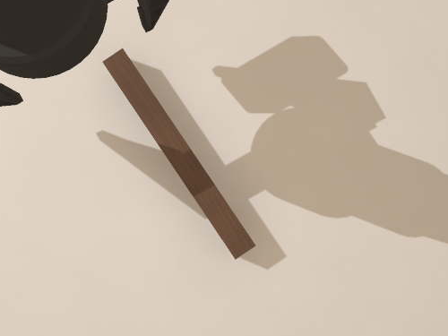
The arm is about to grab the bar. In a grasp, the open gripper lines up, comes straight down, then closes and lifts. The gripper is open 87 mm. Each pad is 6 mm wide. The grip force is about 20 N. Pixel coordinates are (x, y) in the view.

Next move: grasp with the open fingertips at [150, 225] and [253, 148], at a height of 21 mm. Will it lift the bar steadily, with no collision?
Yes
